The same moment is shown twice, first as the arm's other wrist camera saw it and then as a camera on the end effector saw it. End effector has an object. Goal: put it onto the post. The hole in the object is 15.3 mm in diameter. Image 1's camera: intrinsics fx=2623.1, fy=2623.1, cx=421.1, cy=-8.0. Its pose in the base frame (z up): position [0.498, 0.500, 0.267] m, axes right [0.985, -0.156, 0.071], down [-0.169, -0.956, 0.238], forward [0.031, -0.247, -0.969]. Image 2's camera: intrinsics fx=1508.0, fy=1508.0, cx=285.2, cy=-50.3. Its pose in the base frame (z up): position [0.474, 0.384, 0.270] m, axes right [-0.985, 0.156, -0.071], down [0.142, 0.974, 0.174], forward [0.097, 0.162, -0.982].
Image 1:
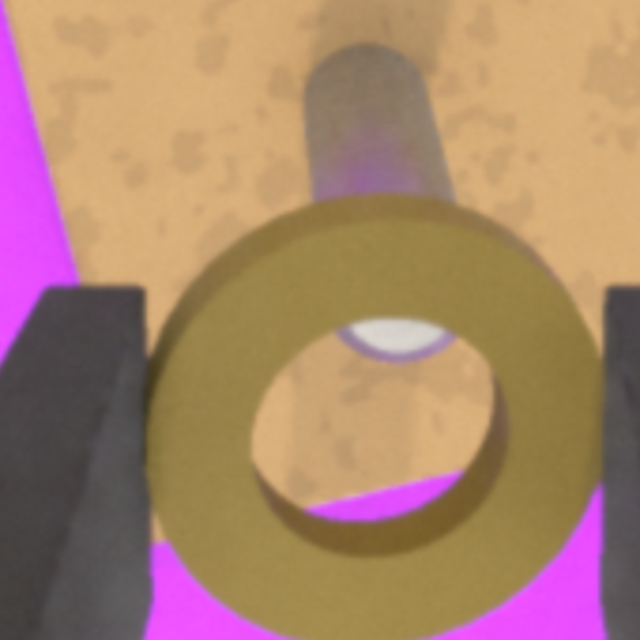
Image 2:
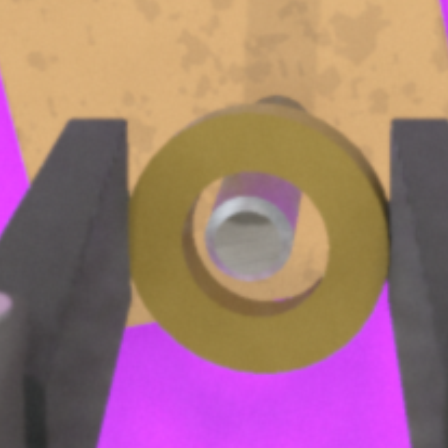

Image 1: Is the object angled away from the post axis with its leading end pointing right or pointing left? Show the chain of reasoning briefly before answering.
Leading end at (368, 405)
10 mm back along its center line: (398, 482)
If it were straight, that would be at (377, 474)
The difference has a component of 18.9 px right
At about 17.81 px/mm, that's 18.9 / 17.81 = 1.1 mm
Its tail end leans asin(1.1 / 10) = 6° that way, so its leading end points left
Answer: Left

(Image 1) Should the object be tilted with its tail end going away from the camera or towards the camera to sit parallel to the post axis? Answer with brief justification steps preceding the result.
Leading end at (368, 405)
10 mm back along its center line: (398, 482)
If it were straight, that would be at (377, 474)
The difference has a component of 11.2 px away from the camera
At about 16.46 px/mm, that's 11.2 / 16.46 = 0.7 mm
Its tail end leans asin(0.7 / 10) = 4° that way, so its leading end points towards the camera
Answer: Towards

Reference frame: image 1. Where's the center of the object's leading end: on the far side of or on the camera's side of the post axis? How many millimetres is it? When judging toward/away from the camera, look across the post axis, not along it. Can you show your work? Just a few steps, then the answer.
Image 1: leading end at (368, 405), post at (400, 296)
Image 2: leading end at (263, 230), post at (247, 243)
Let g be the gap along the axis, d the offset away from image 1's camera, and s the offset to the right in image 1
s ≈ -3.0 mm
In image 1 it looks 6.0 mm out along the axis: 0.35 g + 0.94 d + 0.02 s = 6.0
In image 2 it looks -1.6 mm out along the axis: 0.37 g - 0.86 d + 0.35 s = -1.6
Solving: g = 7.2 mm, d = 3.8 mm
Answer: 3.8 mm to the far side

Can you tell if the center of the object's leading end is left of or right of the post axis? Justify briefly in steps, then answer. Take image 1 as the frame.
Leading end at (368, 405), post at (400, 296)
Gap along the axis ≈ 7.2 mm
Pushed straight on, it lands at (362, 360)
Its miss has a component of 47.5 px left
Scale that way ≈ 16.05 px/mm
Offset = 47.5 / 16.05 = 3.0 mm
Answer: Left
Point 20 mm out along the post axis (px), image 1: (423, 423)
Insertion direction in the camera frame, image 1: [-0.07, -0.24, 0.97]
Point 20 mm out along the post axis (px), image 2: (228, 318)
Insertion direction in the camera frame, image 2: [0.07, -0.17, 0.98]
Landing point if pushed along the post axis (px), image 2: (269, 207)
